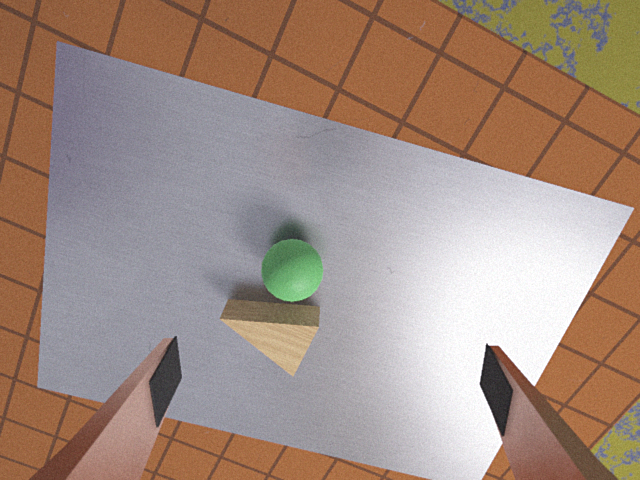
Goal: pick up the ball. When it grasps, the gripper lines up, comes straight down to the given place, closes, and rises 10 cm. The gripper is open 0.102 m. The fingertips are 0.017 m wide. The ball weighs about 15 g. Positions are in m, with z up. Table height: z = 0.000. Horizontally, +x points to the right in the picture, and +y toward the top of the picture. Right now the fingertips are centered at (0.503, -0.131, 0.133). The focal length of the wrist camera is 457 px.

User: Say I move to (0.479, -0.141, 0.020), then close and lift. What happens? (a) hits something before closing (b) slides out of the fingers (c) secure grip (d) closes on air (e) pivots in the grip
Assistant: c
